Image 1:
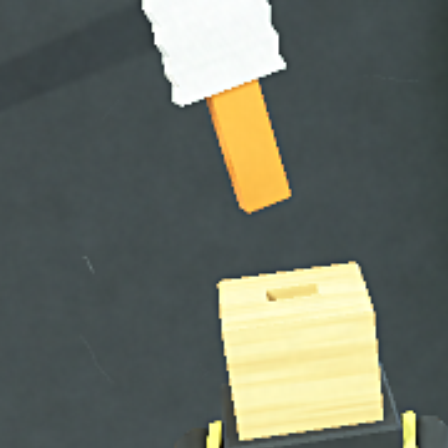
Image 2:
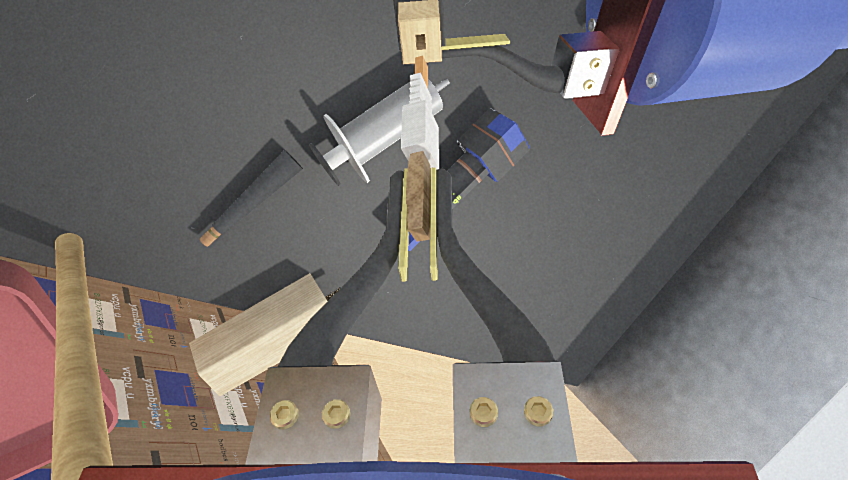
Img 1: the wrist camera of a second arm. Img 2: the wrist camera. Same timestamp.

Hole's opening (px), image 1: (292, 292)
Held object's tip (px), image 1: (265, 202)
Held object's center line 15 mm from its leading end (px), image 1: (209, 18)
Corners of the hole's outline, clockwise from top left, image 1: (265, 290), (316, 283), (319, 294), (267, 301)
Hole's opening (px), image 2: (420, 42)
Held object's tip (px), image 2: (421, 61)
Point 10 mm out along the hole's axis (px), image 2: (421, 61)
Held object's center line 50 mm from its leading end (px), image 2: (419, 214)
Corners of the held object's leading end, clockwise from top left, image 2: (415, 57), (422, 54), (427, 66), (420, 68)
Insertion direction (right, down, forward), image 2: [-0.02, -0.76, 0.65]
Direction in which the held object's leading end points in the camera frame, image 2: [0.01, -0.85, 0.52]
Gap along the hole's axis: 0.8 cm
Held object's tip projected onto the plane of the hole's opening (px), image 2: (421, 46)
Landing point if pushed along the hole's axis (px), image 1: (278, 294)
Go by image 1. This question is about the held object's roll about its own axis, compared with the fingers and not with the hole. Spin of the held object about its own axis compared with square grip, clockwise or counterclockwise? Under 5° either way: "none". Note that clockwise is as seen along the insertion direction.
Counterclockwise
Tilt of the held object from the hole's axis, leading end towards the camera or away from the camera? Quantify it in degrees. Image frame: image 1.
Towards, 2°
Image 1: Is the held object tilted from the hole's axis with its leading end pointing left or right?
Right
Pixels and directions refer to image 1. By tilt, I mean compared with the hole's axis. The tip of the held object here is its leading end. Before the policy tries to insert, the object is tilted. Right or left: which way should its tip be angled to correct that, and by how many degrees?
Left, 9 degrees
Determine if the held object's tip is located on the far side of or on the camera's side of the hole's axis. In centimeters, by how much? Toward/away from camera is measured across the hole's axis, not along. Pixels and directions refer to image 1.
0.0 cm
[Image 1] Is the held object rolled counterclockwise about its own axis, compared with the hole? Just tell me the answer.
Yes
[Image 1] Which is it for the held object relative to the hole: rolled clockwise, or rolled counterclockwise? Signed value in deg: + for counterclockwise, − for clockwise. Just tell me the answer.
+15
